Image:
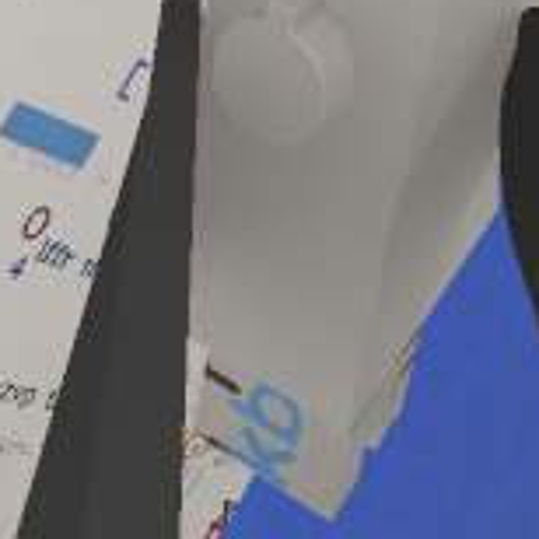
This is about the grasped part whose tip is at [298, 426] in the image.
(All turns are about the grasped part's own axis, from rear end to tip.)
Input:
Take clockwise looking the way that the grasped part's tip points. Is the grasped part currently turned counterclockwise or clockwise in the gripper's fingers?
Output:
Clockwise

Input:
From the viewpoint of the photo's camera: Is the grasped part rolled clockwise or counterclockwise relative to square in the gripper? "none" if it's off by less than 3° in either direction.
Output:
Clockwise
